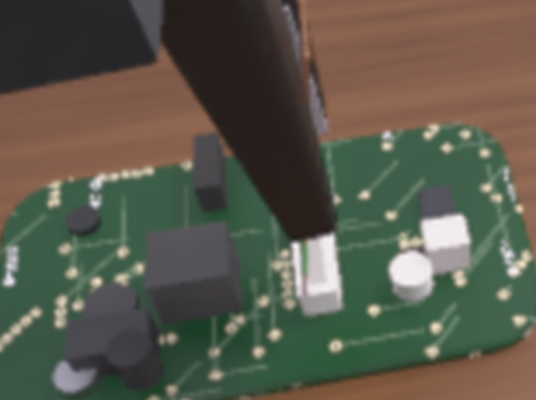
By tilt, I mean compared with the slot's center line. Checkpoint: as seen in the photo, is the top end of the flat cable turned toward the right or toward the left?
right

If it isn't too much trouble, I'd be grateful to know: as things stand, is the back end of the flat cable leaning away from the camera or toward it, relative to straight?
Away

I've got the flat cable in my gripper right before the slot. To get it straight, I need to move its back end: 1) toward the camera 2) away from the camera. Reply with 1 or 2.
1

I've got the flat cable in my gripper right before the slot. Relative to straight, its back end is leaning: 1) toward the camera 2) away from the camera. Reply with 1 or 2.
2

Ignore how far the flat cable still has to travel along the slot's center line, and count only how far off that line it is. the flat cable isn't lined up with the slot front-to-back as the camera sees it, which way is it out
forward, toward the camera

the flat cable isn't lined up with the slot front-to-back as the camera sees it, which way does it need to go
back, away from the camera

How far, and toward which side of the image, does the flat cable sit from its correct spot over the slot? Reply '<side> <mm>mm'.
left 2.0mm

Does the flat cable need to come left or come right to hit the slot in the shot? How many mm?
Right, 2.0 mm

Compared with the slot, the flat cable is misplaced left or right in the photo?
Left
